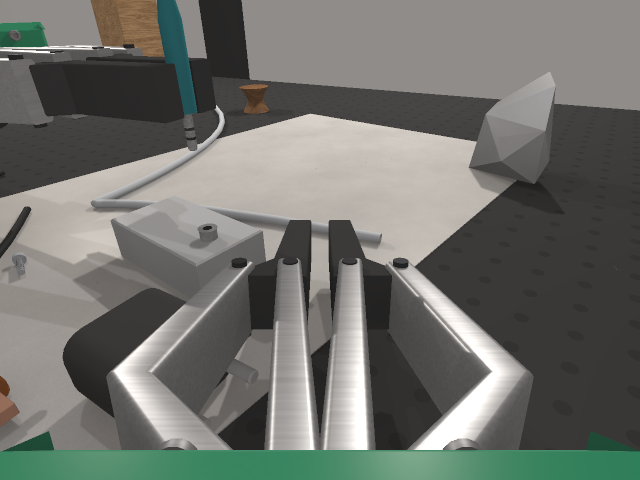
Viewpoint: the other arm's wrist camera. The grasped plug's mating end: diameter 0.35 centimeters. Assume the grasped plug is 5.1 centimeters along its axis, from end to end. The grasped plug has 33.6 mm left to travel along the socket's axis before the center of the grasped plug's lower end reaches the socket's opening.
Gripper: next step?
It's lined up and straight, so push it straight in.
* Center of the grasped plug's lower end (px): [193, 150]
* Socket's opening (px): [207, 228]
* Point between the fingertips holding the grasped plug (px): [187, 89]
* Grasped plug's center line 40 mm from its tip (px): [172, 32]
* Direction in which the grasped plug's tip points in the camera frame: [0.02, 0.87, 0.48]
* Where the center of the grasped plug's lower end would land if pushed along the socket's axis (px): [207, 228]
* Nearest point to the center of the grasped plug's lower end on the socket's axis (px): [193, 150]
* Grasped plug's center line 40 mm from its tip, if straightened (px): [171, 32]
